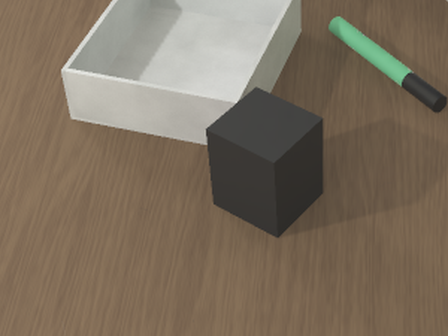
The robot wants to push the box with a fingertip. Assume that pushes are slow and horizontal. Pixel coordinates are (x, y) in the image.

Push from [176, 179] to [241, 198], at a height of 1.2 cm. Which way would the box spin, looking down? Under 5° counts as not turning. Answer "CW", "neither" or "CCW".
CCW
